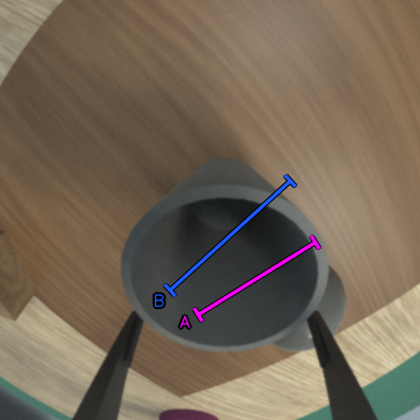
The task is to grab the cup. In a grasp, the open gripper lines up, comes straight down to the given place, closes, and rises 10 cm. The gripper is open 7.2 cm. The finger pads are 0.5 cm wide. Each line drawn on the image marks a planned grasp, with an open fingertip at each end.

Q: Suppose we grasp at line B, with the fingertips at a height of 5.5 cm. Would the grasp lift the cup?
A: Yes.
